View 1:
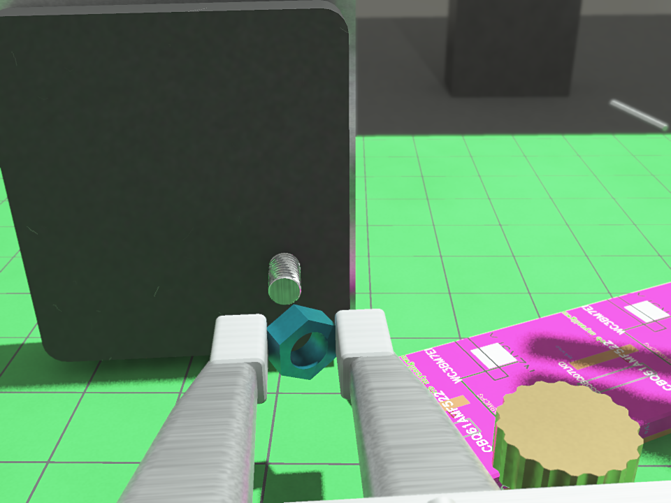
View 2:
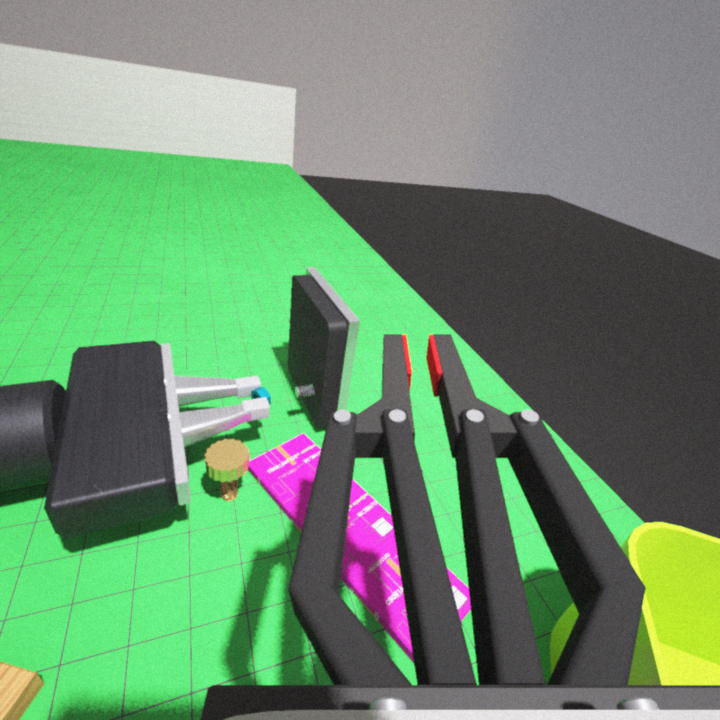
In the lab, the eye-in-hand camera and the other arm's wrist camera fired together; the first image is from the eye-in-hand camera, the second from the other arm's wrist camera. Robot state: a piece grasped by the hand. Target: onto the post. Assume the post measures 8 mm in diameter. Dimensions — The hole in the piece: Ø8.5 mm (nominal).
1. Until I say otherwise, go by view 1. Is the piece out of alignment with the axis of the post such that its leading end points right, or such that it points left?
Left
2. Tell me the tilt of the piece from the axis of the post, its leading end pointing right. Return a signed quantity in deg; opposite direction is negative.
-26
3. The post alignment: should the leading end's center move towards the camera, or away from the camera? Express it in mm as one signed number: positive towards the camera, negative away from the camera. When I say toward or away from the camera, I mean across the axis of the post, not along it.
-3.1
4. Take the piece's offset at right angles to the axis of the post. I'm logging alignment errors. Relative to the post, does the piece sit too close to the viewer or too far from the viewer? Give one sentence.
It sits too close to the viewer.
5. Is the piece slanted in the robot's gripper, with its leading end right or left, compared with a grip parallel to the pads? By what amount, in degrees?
Left, 26°
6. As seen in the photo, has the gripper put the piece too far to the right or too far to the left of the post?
It has put it too far to the right.
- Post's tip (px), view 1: [284, 291]
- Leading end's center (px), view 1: [294, 333]
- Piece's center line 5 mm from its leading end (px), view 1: [305, 346]
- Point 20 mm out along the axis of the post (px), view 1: [284, 339]
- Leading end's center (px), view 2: [265, 395]
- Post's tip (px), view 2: [296, 392]
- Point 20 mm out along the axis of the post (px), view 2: [268, 396]
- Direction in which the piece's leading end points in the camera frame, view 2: [0.64, -0.36, 0.68]
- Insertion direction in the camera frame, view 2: [0.90, -0.12, 0.41]
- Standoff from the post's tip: 22.6 mm
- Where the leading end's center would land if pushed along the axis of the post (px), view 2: [297, 390]
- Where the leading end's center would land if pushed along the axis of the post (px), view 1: [292, 279]
